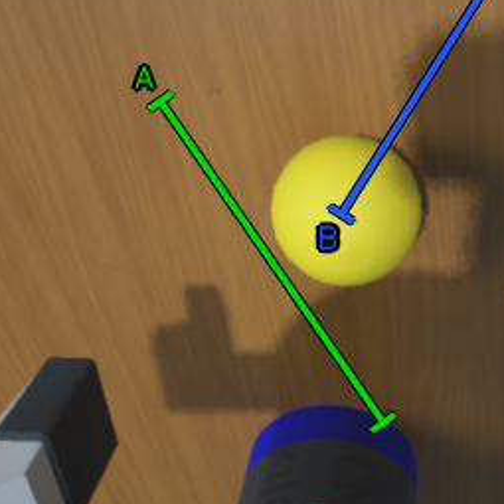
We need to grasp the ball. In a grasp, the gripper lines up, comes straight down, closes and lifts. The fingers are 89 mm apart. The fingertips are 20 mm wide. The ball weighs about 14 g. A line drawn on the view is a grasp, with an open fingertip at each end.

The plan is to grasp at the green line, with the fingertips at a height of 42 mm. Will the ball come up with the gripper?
No
